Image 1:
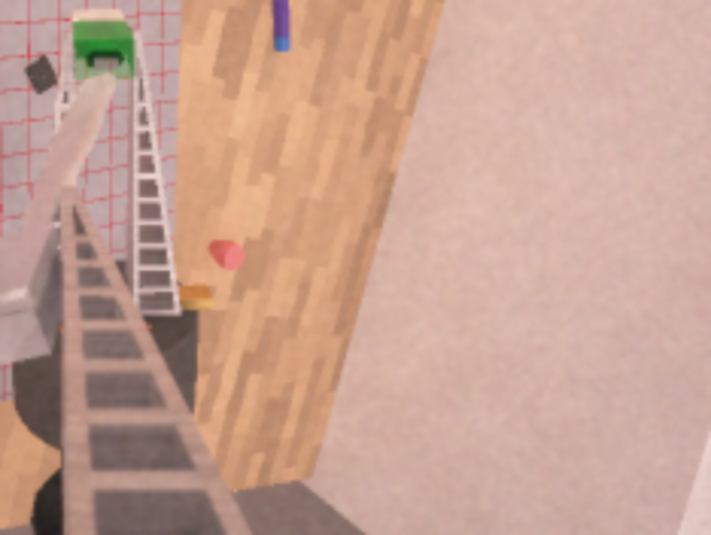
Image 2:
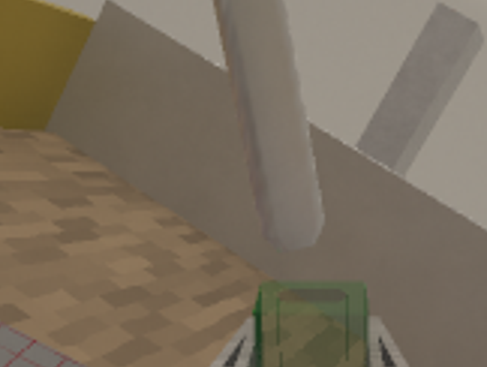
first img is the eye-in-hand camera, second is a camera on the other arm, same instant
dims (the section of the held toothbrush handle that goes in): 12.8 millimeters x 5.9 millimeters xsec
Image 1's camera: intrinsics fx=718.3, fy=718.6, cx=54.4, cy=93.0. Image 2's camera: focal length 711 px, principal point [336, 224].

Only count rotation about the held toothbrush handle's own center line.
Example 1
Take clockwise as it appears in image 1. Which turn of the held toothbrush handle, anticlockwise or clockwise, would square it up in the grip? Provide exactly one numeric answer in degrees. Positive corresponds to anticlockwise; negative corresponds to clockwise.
-21
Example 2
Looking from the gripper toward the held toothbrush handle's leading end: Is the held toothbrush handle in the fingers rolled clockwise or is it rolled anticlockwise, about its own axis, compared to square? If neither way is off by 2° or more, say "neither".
Anticlockwise
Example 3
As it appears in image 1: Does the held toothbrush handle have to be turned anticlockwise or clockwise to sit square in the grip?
Clockwise
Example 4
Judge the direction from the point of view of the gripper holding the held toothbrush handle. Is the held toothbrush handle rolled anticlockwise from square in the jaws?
Yes
